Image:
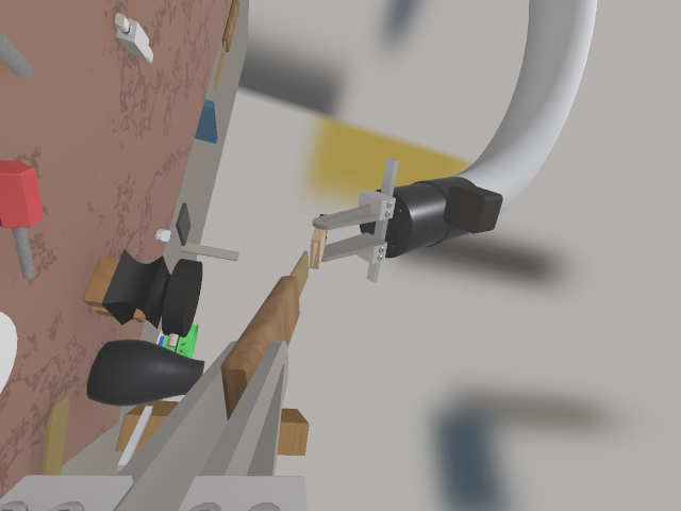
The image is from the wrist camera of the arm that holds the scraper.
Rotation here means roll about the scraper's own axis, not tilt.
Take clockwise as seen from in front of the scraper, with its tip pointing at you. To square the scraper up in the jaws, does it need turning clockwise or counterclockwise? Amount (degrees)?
0.0°
